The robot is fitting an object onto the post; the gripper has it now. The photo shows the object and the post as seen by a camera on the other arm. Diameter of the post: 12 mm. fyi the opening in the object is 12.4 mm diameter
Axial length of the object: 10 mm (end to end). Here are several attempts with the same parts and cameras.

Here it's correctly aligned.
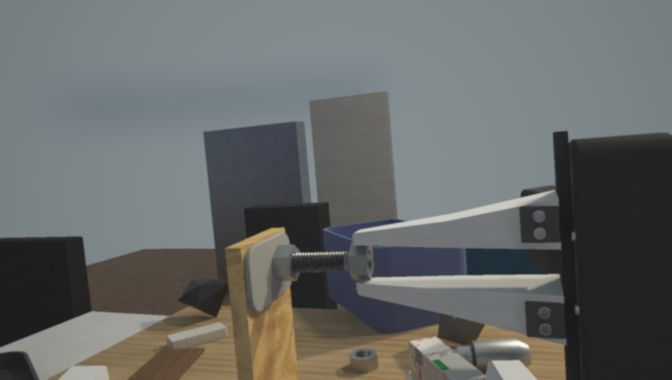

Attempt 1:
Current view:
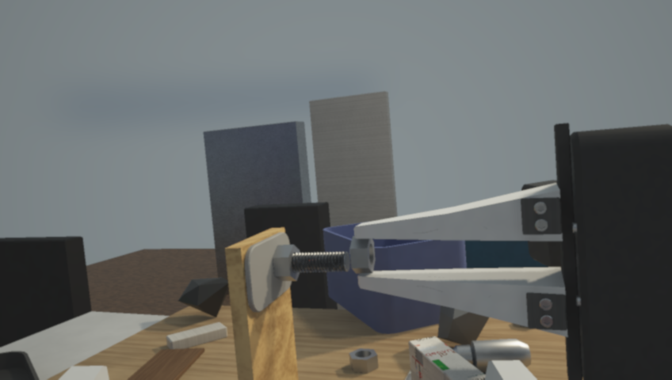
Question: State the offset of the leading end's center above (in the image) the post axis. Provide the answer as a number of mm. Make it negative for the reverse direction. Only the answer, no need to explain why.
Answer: +3.8
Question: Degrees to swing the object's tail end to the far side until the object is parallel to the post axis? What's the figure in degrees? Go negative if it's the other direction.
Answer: 0.0
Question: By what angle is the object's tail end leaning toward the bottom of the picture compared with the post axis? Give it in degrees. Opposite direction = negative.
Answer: 0.0
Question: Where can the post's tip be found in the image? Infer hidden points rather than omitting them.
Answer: (347, 261)

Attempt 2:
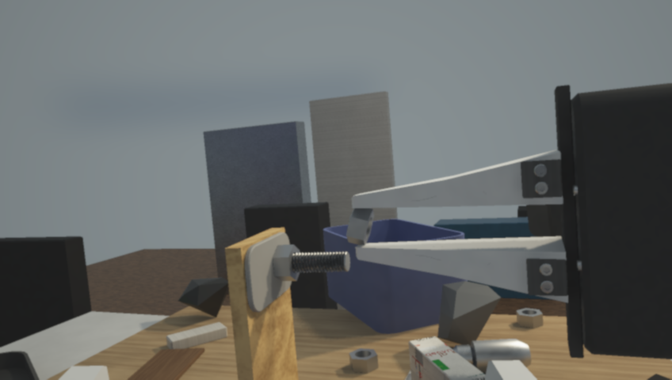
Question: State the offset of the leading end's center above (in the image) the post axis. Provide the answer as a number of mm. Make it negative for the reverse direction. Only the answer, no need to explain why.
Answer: +21.7
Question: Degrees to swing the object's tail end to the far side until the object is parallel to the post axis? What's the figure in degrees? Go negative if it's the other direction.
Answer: -3.7
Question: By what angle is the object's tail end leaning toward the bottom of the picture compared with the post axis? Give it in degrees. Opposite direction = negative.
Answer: +16.1
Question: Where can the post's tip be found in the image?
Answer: (347, 261)

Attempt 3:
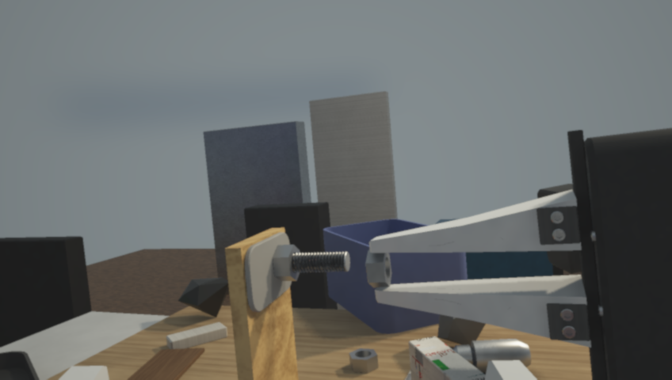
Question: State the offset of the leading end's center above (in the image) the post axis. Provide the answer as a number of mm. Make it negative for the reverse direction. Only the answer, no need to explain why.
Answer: -4.5
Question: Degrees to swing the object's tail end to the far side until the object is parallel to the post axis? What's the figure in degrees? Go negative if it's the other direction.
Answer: +2.0
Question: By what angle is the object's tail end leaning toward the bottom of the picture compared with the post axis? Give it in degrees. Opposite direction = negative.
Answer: -2.1
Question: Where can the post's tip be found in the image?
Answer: (347, 261)

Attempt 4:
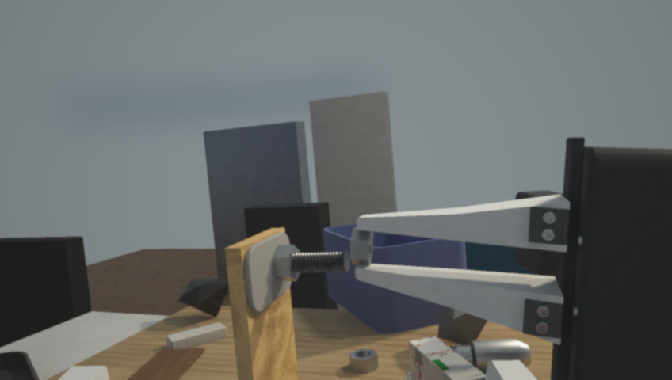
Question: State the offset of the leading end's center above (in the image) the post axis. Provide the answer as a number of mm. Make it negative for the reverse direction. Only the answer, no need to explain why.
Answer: +9.0
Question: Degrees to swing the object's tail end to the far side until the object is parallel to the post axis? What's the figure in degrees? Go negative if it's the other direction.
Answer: -4.7
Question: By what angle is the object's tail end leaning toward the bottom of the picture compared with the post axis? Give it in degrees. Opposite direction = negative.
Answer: +5.4
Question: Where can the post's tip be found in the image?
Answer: (347, 261)

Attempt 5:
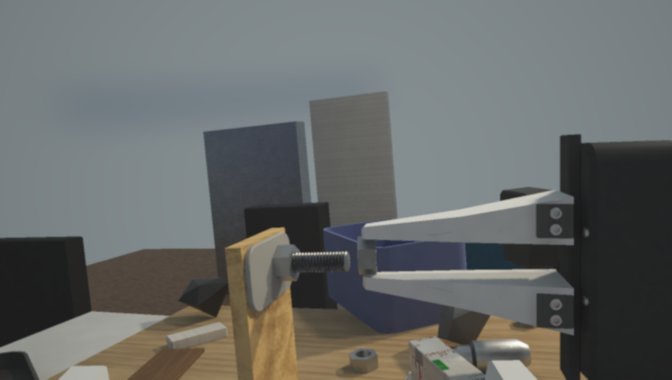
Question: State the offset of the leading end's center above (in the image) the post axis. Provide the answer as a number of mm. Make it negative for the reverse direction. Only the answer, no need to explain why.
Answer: +3.2
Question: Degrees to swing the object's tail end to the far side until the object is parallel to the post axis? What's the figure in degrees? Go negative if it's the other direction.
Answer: -10.6
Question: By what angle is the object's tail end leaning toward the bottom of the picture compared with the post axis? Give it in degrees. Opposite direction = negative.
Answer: +0.5
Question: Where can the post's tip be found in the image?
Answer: (347, 261)

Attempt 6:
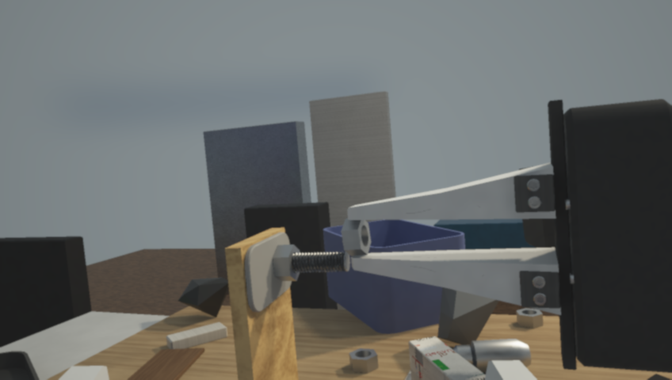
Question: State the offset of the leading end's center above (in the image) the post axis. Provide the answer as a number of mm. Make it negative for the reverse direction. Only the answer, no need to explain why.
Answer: +13.9
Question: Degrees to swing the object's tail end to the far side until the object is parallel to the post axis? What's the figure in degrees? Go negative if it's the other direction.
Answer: +6.5
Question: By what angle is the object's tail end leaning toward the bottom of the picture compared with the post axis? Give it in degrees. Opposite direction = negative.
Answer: -2.7
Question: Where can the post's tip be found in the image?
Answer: (347, 261)

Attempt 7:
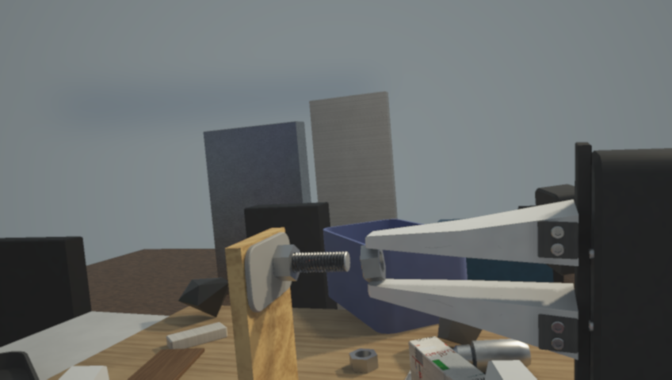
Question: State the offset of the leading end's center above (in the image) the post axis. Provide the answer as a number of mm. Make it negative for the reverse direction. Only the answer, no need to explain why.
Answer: -1.7
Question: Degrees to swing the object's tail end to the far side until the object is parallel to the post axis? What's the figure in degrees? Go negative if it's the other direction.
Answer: -0.9
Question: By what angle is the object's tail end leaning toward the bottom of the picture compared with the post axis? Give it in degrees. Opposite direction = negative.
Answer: -6.2
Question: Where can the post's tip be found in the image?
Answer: (347, 261)
